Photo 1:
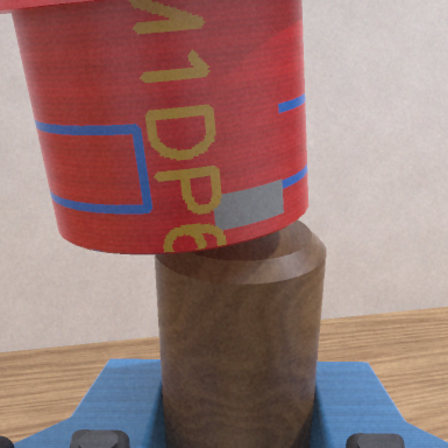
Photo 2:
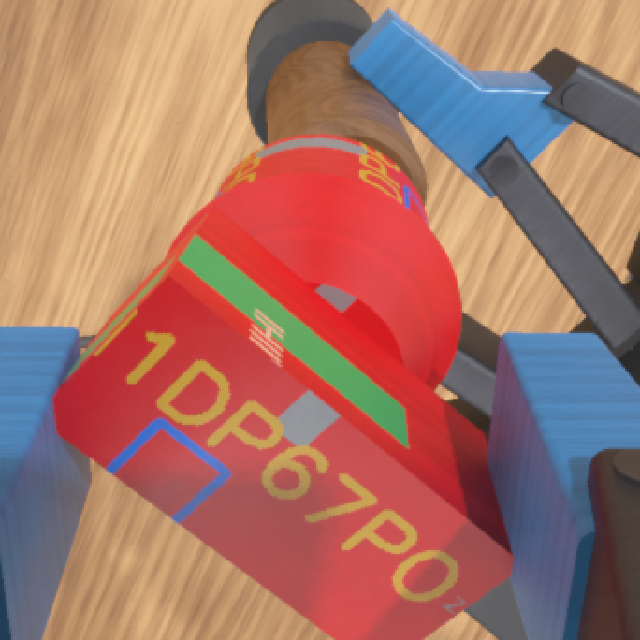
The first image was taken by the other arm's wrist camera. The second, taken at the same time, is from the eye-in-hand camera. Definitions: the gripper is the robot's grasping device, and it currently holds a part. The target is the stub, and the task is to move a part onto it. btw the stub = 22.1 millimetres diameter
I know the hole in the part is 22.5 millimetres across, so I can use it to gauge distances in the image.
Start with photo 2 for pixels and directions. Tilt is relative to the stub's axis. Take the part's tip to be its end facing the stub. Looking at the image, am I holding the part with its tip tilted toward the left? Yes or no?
No
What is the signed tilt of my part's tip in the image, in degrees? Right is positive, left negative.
6°
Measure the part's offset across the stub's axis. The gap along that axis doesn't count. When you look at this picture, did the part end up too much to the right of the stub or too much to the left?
left
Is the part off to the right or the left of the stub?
It's off to the left.
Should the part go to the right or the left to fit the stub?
It should go to the right.
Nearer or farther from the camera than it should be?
farther
